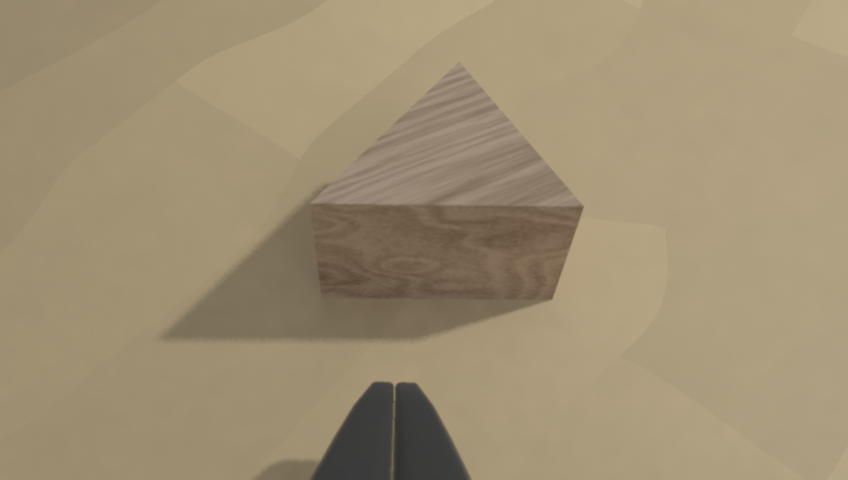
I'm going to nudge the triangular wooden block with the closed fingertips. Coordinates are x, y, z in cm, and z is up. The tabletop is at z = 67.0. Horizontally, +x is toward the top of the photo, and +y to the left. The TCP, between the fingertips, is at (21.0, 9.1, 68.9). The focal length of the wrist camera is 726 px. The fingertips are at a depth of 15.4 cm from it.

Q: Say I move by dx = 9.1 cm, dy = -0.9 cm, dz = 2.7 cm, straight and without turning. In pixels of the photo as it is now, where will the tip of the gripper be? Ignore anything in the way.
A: (440, 29)

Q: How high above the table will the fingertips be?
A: 4.6 cm

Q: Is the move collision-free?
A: No.

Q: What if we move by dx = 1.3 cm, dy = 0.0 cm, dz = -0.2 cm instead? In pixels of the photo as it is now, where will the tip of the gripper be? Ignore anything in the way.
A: (395, 350)

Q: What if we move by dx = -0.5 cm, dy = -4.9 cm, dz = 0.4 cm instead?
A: (632, 419)

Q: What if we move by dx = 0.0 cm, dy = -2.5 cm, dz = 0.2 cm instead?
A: (513, 397)
